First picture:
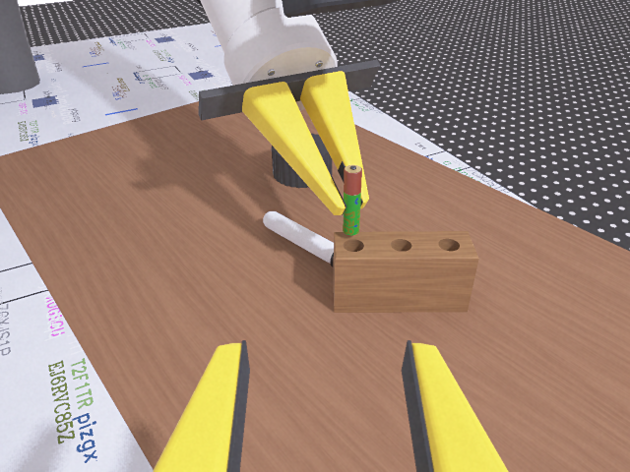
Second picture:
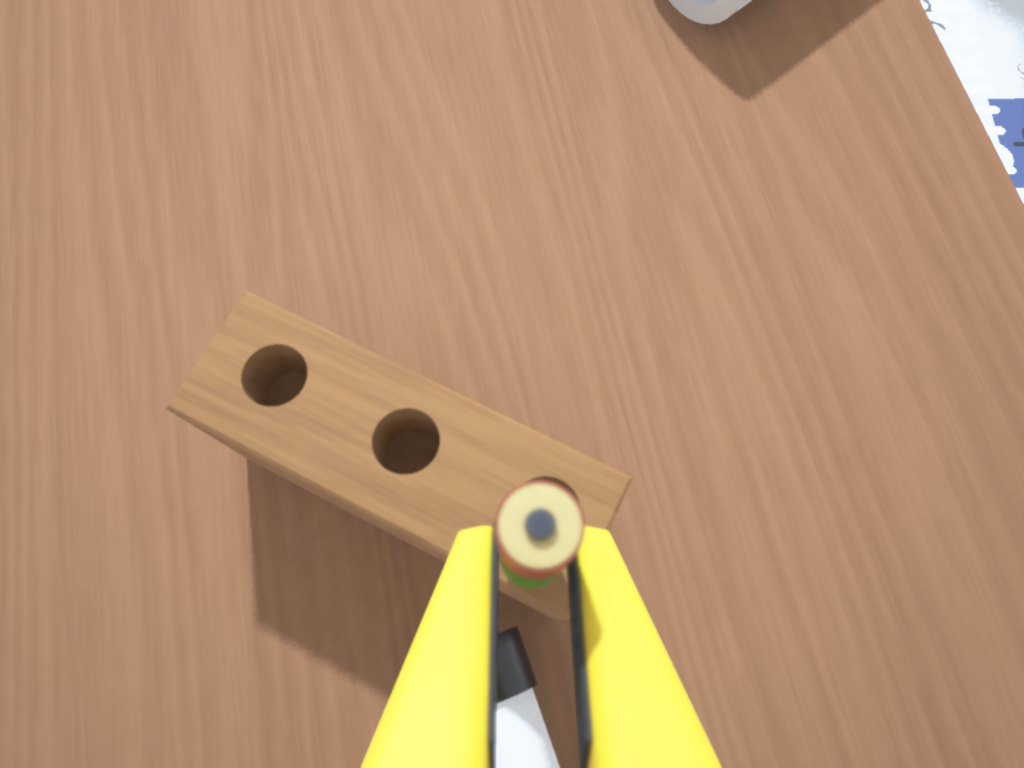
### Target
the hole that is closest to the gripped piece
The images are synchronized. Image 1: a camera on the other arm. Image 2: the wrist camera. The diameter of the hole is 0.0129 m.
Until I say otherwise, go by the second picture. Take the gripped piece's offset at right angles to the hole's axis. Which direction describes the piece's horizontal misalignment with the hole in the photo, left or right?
Left
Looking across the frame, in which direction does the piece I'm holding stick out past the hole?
To the left.
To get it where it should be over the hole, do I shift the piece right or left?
right
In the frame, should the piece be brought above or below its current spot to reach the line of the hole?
Above
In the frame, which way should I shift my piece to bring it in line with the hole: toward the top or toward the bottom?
top
